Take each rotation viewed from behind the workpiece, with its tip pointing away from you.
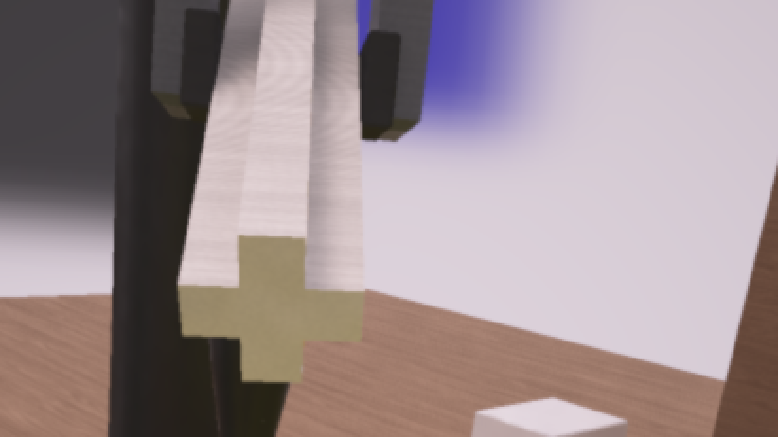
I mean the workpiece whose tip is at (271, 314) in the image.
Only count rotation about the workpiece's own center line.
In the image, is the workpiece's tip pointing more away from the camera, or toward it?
Toward
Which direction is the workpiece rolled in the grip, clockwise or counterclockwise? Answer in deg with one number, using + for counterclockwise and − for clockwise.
-4.0
